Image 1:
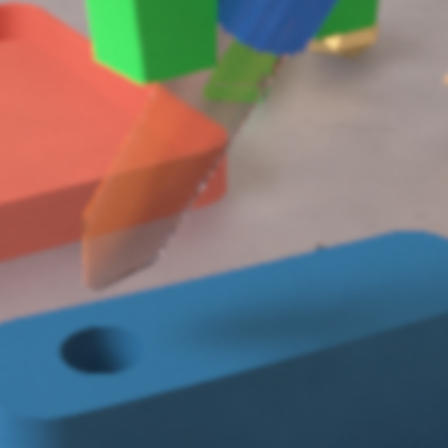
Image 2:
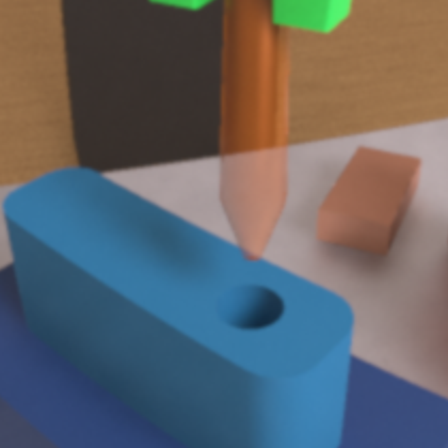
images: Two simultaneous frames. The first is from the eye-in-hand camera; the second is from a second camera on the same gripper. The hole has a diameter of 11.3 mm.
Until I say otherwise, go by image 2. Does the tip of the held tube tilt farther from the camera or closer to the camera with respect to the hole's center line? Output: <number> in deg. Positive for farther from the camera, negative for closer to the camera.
-30
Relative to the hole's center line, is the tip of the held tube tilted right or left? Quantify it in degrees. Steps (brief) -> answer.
Tip at [252, 258]
30 mm back along its center line: [255, 67]
If it were straight, that would be at [253, 84]
The difference has a component of 2.4 px right
At about 6.83 px/mm, that's 2.4 / 6.83 = 0.4 mm
Its top leans asin(0.4 / 30) = 1° that way, so its tip points left
Final answer: left, 1°
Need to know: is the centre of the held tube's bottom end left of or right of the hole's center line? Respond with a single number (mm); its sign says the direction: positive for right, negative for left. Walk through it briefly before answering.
Tip at [252, 258], hole at [249, 306]
Gap along the axis ≈ 10.3 mm
Pushed straight in, it lands at [252, 307]
Its miss has a component of 2.2 px right
Scale that way ≈ 6.15 px/mm
Offset = 2.2 / 6.15 = 0.4 mm
Final answer: 0.4
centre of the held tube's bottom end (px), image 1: [94, 282]
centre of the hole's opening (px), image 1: [102, 349]
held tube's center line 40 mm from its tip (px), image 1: [236, 43]
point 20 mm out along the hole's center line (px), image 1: [93, 213]
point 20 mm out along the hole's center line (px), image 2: [250, 207]
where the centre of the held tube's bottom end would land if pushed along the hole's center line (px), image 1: [99, 350]
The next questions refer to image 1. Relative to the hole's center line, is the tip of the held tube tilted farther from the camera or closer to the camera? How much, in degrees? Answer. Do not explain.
farther, 18°
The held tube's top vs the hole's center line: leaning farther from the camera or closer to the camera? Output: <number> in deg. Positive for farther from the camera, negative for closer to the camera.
-18
